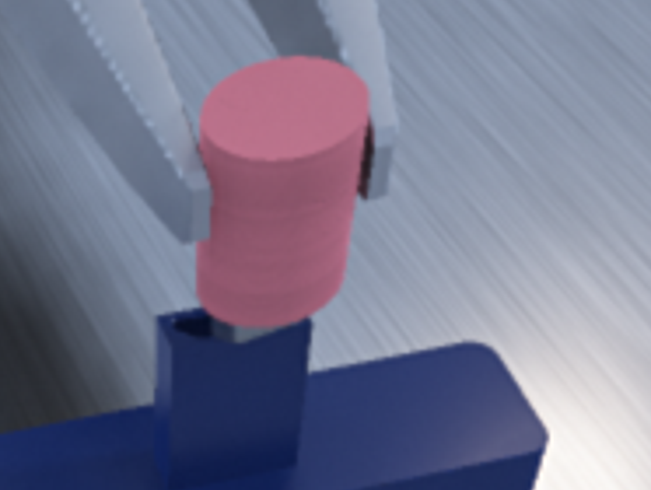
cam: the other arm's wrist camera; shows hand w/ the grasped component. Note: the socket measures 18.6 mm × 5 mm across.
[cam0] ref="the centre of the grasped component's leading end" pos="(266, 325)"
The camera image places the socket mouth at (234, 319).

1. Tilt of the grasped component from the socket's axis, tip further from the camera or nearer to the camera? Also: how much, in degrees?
9 degrees further
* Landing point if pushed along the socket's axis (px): (265, 333)
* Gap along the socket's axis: 1.3 mm
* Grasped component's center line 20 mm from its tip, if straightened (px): (276, 204)
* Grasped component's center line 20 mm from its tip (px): (275, 220)

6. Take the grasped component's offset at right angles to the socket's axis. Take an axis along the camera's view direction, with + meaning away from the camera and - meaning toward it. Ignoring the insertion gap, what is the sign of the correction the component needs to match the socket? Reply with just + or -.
+

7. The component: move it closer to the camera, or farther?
Farther

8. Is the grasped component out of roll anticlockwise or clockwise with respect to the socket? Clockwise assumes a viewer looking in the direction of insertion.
Anticlockwise

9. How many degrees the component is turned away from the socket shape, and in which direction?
7° counterclockwise
